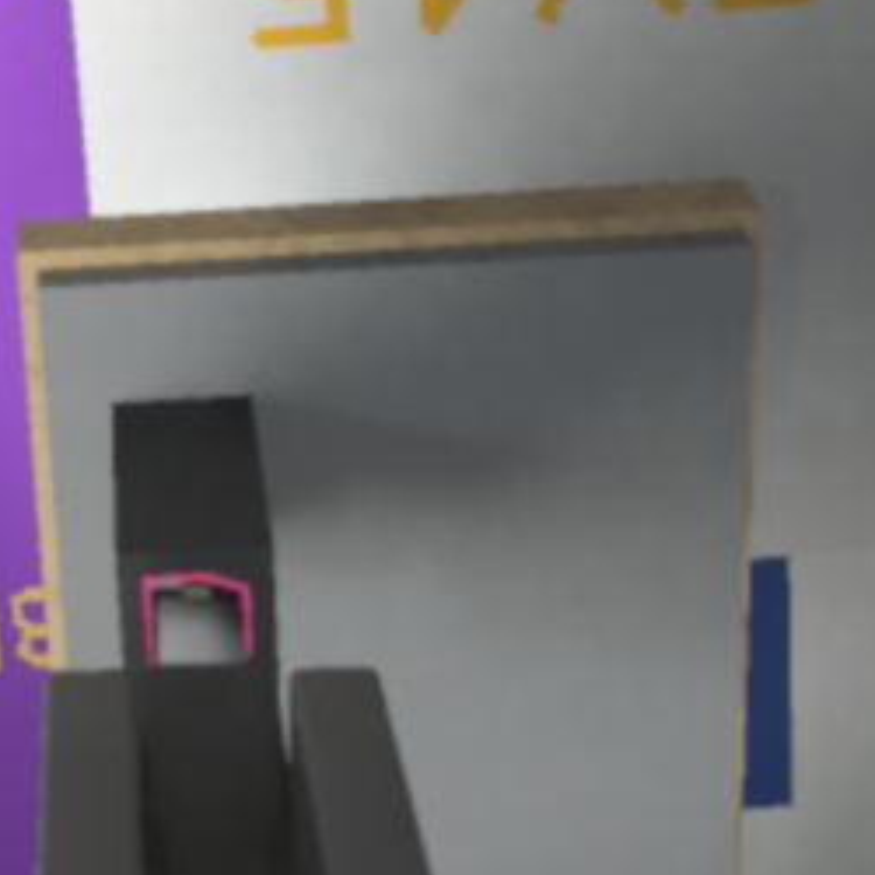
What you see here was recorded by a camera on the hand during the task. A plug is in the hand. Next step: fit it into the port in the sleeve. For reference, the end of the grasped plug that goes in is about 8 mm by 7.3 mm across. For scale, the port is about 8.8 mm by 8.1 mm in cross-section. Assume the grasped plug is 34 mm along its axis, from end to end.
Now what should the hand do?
Roll the plug 3.1° counterclockwise, as seen from its tail end. Then slide it straight in.
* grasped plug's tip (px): [199, 633]
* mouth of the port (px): [198, 622]
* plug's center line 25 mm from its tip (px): [214, 839]
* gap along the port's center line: 1.5 mm
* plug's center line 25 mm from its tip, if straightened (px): [216, 832]
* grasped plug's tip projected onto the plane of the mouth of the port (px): [198, 622]
